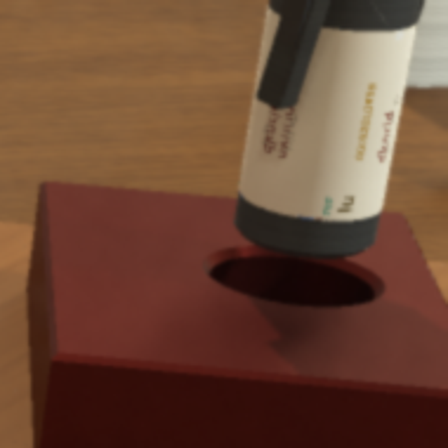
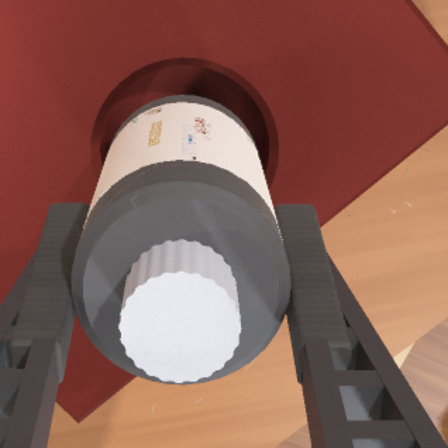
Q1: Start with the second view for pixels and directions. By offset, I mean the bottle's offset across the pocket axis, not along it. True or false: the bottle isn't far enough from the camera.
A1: False

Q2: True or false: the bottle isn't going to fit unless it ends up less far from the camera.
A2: True
